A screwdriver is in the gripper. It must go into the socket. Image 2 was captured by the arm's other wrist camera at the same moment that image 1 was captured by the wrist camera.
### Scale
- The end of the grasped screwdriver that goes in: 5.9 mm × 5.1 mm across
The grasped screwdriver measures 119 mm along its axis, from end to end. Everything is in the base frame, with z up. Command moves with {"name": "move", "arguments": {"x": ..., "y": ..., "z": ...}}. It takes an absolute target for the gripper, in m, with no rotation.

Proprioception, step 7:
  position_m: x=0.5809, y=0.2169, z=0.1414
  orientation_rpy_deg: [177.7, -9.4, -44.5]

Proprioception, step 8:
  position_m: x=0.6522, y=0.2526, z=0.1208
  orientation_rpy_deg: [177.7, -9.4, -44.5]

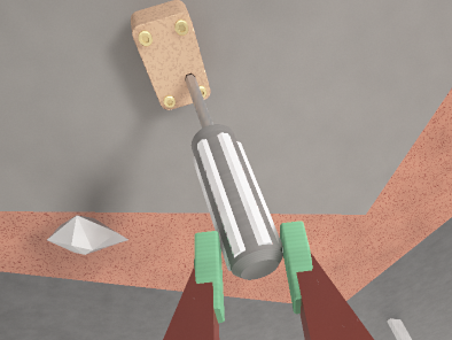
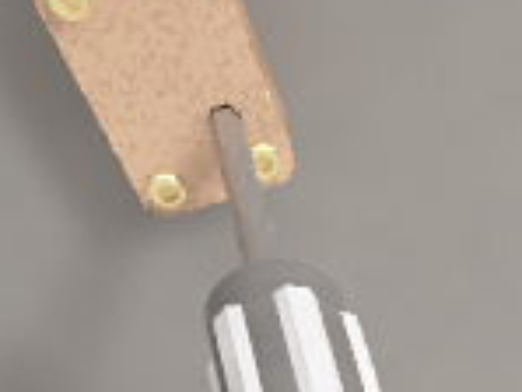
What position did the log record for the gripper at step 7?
x=0.5809, y=0.2169, z=0.1414
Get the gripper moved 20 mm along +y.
{"name": "move", "arguments": {"x": 0.6522, "y": 0.2726, "z": 0.1208}}
